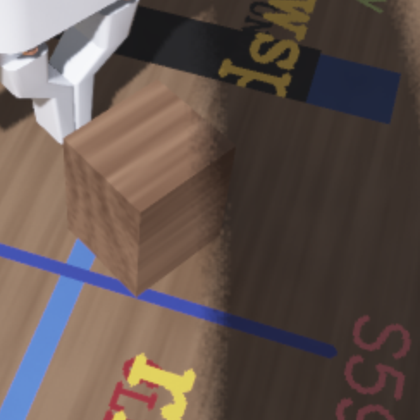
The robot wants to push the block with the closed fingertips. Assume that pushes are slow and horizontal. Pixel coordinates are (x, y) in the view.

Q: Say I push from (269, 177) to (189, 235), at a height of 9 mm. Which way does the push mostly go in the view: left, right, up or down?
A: left

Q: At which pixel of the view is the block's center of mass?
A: (146, 189)

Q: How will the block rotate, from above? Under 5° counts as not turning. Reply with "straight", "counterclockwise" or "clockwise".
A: clockwise
